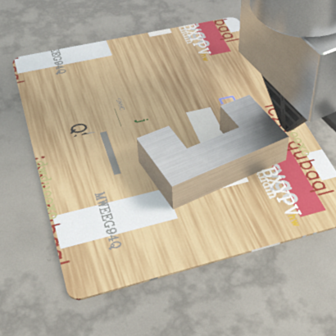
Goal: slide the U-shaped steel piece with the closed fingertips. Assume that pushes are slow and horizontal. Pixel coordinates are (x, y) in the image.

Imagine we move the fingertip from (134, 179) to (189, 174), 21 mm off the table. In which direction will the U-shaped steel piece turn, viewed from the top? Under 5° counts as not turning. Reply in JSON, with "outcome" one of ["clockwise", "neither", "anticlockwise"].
{"outcome": "anticlockwise"}
